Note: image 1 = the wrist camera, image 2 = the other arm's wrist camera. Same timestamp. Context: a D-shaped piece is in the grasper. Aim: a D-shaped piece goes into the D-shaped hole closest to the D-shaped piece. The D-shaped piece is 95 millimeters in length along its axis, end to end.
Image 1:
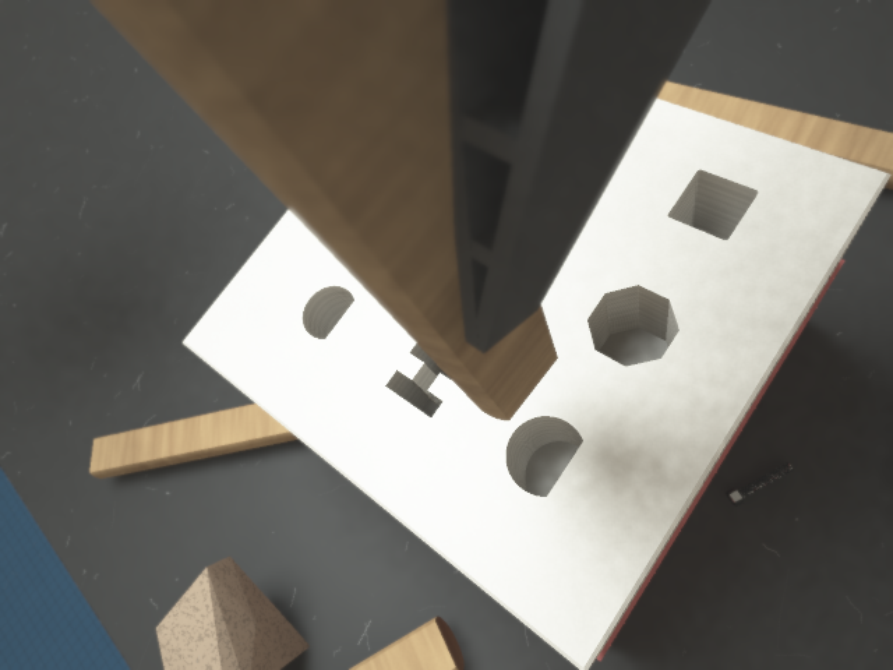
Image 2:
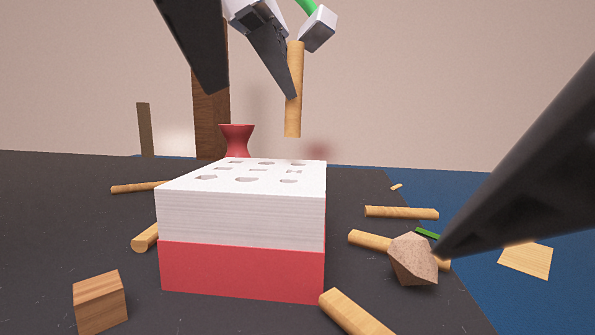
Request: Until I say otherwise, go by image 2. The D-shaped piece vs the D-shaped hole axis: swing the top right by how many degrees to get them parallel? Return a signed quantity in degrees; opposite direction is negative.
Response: -2
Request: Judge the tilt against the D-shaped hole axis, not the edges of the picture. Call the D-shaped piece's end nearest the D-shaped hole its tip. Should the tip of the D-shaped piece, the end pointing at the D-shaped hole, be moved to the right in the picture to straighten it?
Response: Yes
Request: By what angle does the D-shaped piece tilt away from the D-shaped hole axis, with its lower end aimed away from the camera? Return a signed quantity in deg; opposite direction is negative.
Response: -3
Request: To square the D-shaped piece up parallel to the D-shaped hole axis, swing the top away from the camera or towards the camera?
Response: towards
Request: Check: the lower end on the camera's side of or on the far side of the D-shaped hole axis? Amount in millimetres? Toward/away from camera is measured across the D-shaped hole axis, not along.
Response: 5.5 mm to the camera's side
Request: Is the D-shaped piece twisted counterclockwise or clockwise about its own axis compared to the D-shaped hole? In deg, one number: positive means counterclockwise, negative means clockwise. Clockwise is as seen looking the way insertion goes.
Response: -4
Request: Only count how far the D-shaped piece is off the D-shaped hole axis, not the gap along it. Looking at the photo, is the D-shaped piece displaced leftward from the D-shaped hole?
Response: Yes
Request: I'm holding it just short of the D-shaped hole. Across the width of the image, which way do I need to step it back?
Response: To the right.
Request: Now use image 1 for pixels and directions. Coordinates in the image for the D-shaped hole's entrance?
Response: (545, 455)
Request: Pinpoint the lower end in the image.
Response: (512, 373)
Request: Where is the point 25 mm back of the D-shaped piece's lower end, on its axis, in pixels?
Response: (484, 327)
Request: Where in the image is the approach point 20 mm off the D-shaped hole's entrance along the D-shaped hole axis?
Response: (530, 435)
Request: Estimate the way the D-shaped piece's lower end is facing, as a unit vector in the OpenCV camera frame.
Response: [0.26, 0.33, 0.91]
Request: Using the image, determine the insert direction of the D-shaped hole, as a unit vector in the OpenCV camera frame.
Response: [0.28, 0.37, 0.88]
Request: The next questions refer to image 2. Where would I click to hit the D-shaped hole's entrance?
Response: (298, 164)
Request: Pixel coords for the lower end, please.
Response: (292, 137)
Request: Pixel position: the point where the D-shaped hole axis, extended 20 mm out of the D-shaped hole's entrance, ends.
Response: (298, 146)
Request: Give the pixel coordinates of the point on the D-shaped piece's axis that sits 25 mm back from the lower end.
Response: (293, 113)
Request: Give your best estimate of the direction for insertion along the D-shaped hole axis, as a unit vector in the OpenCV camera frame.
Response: [-0.02, 0.98, 0.19]
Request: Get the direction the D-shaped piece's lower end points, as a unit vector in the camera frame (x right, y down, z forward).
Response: [-0.05, 0.99, 0.14]
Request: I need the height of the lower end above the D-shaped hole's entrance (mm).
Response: 30.9
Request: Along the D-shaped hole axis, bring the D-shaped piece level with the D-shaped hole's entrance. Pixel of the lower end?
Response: (291, 165)
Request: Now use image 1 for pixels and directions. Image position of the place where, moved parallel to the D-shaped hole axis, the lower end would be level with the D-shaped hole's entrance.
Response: (537, 416)
